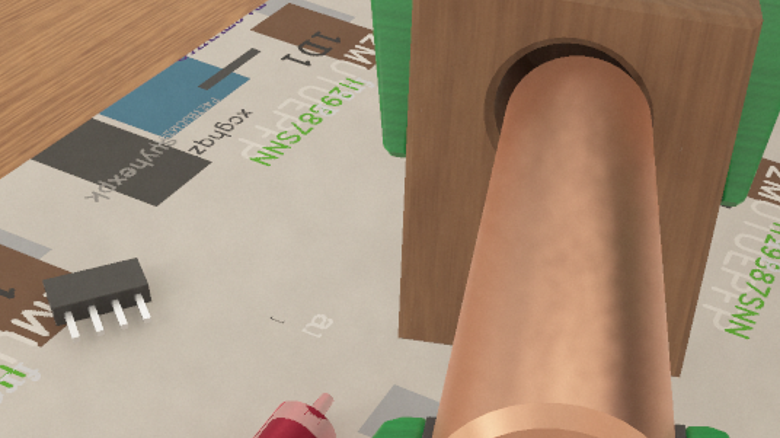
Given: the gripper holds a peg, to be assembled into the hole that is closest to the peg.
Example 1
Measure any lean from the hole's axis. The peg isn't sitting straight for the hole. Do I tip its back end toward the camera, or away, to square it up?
Away
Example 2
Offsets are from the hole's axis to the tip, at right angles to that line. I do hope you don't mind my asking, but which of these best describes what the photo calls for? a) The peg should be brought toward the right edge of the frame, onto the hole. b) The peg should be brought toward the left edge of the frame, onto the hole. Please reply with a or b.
b
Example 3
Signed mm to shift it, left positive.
2.3 mm
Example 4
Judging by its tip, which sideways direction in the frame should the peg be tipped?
Right
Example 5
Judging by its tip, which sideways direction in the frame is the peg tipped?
Left
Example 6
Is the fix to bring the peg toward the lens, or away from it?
Away from the lens, 1.7 mm.
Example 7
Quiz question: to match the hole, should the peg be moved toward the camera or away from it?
Away from it
